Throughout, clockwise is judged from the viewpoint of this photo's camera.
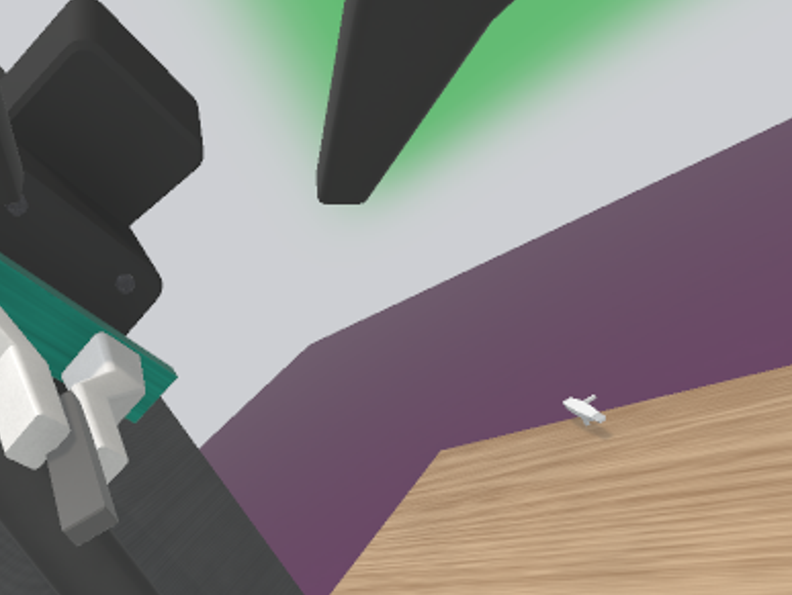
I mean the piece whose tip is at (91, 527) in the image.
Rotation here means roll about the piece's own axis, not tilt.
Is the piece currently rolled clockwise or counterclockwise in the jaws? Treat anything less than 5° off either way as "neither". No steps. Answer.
Clockwise
